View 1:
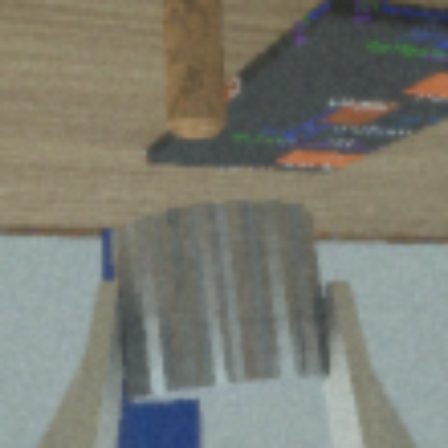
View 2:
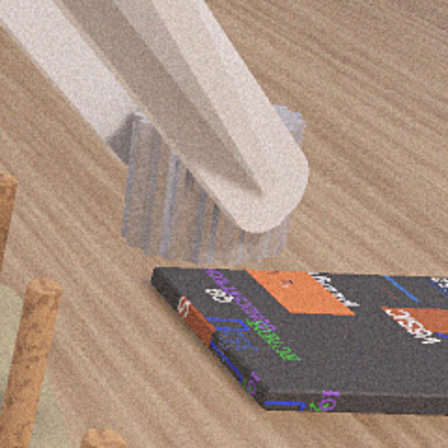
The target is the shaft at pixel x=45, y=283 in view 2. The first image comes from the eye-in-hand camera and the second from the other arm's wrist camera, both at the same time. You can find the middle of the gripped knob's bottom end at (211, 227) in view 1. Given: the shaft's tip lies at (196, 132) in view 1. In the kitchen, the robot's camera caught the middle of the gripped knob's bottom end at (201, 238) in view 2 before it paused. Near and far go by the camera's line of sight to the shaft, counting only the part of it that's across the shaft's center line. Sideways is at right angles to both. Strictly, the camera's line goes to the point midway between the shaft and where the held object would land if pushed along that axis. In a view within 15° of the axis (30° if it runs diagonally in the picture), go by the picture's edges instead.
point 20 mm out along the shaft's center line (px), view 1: (203, 331)
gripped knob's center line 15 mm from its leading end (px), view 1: (223, 335)
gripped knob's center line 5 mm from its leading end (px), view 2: (205, 212)
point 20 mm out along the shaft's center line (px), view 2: (69, 172)
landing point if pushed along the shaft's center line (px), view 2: (196, 259)
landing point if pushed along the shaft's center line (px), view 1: (210, 198)

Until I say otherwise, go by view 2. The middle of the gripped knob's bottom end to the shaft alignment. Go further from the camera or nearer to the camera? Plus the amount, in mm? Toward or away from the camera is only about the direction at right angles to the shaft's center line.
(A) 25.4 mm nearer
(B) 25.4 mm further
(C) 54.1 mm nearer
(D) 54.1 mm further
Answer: A

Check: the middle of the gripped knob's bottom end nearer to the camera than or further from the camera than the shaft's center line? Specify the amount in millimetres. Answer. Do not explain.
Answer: 25.4 mm further

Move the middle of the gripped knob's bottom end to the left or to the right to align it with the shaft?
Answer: left

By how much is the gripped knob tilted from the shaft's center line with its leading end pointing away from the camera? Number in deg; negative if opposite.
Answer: 0

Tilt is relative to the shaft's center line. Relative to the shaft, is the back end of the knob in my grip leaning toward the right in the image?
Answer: No

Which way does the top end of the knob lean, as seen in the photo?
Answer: Left

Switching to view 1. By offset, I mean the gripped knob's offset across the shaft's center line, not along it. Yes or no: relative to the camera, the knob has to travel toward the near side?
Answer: Yes

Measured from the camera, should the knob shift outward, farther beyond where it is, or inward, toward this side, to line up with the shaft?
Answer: Inward

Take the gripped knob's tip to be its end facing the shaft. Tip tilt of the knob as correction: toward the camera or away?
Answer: As correction, the tip should be tilted 4° toward the camera.

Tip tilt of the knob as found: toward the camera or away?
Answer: As found, the tip is tilted 4° away from the camera.
